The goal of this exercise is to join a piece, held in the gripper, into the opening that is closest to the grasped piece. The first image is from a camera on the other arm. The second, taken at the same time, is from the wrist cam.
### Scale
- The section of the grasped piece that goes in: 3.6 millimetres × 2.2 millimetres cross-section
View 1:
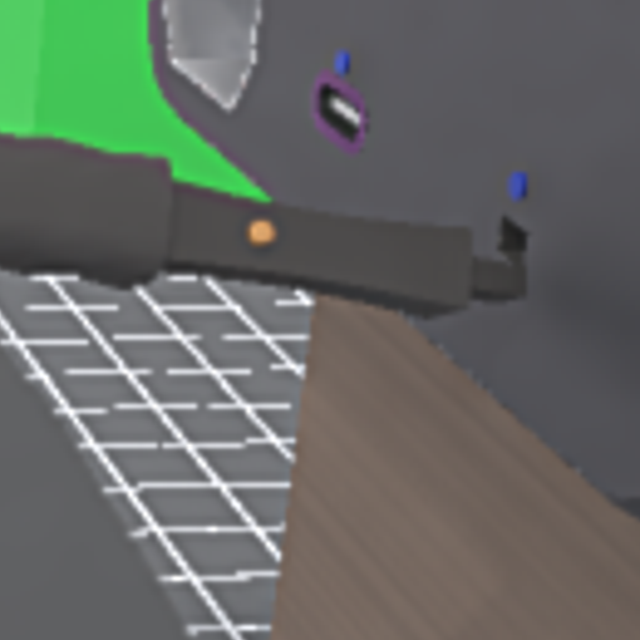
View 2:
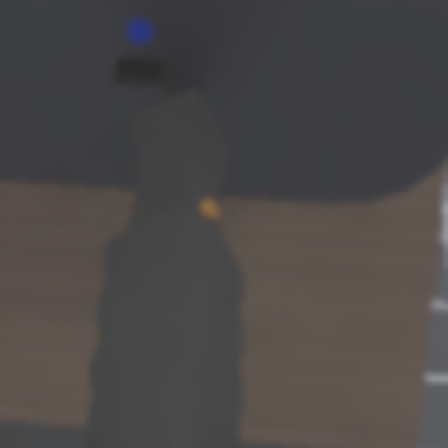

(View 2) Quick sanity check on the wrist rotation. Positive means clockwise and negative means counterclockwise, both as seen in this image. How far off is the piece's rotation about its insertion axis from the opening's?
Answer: -29°

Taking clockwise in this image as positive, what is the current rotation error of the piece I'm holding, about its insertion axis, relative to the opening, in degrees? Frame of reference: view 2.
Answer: -29°

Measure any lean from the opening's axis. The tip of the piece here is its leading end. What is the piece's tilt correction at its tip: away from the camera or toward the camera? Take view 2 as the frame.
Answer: The tip needs 10° toward the camera.

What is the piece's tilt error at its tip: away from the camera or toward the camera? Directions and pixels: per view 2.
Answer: The tip is off by 10° away from the camera.

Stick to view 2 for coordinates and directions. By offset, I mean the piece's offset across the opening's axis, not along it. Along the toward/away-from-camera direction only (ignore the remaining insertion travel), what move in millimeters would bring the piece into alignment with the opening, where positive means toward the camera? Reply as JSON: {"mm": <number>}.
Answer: {"mm": 1.9}

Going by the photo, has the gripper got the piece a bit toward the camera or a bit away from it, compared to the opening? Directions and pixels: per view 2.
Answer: A bit away from the camera, 1.9 mm.

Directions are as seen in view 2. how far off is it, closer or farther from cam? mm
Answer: farther, 1.9 mm

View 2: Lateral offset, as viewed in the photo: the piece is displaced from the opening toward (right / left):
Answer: Right

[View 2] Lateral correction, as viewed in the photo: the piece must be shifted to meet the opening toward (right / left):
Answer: Left

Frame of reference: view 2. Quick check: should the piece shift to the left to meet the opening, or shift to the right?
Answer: It should shift to the left.
